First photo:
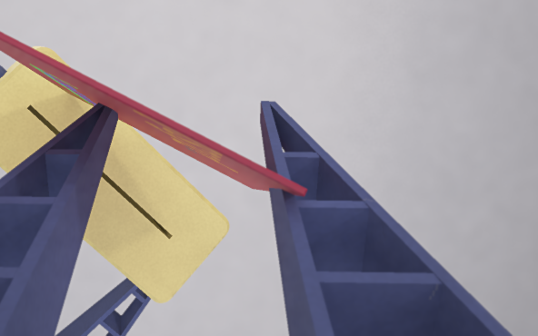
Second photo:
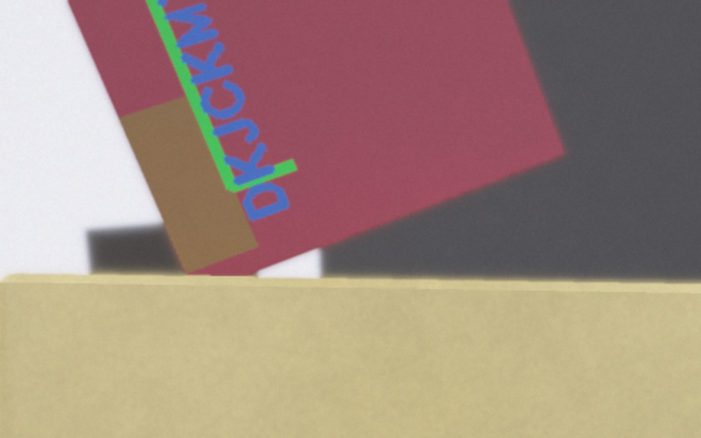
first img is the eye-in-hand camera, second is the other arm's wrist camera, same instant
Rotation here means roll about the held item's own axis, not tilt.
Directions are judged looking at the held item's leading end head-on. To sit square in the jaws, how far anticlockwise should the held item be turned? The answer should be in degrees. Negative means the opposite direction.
-26
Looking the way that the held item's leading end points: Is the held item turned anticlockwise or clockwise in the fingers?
Clockwise
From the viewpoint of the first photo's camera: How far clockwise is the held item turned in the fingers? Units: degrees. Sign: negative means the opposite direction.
26
